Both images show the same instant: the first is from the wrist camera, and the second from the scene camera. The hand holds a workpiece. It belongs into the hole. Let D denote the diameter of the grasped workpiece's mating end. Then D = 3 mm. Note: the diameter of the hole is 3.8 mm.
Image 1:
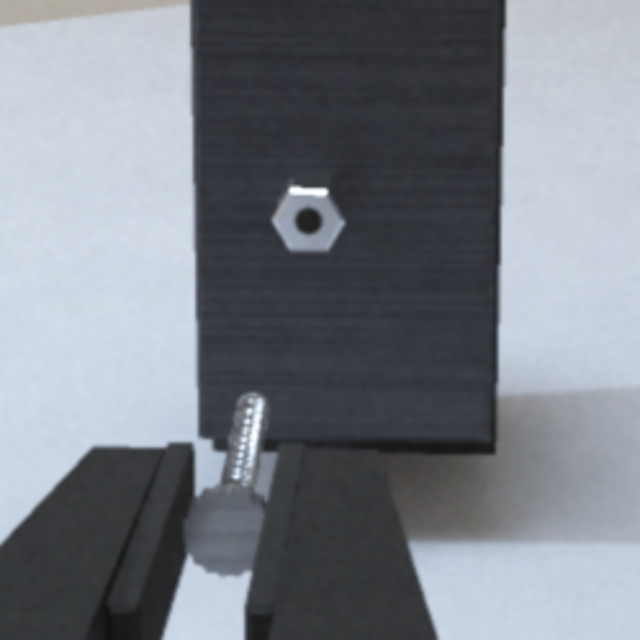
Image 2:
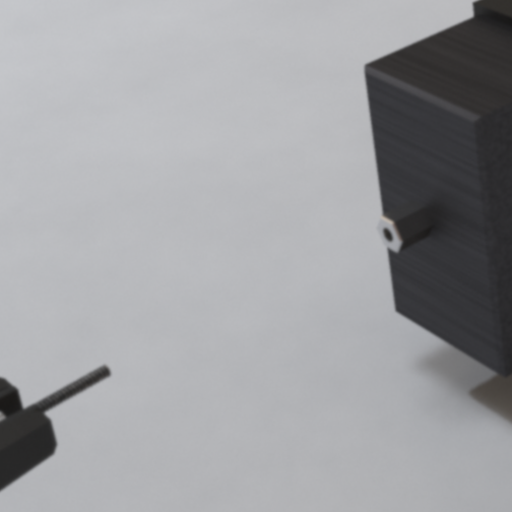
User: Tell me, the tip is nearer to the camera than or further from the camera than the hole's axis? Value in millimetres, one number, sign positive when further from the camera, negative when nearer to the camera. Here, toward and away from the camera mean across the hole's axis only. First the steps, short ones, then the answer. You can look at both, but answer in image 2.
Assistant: Image 2: tip at [107, 369], hole at [388, 234]
Image 1: tip at [253, 407], hole at [308, 221]
Let g be the gap along the axis, d the offset away from image 2's camera, and s the offset downward in image 2
s ≈ -1.8 mm
In image 2 it looks 65.0 mm out along the axis: 0.87 g + 0.49 d = 65.0
In image 1 it looks -0.6 mm across the axis (right is positive): -0.64 d + 0.77 s = -0.6
Solving: g = 75.4 mm, d = -1.2 mm
=> -1.2
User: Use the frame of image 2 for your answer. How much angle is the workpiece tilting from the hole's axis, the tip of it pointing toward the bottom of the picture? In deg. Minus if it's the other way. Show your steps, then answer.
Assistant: Tip at [107, 369]
10 mm back along its center line: [66, 393]
If it were straight, that would be at [65, 391]
The difference has a component of 1.7 px toward the bottom of the picture
At about 4.85 px/mm, that's 1.7 / 4.85 = 0.4 mm
Its rear end leans asin(0.4 / 10) = 2° that way, so its tip points toward the top of the picture
=> -2
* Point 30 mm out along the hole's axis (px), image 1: [291, 286]
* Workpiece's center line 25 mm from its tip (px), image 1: [229, 529]
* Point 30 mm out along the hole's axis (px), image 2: [284, 288]
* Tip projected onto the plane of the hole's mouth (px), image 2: [386, 227]
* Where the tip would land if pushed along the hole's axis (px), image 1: [307, 205]
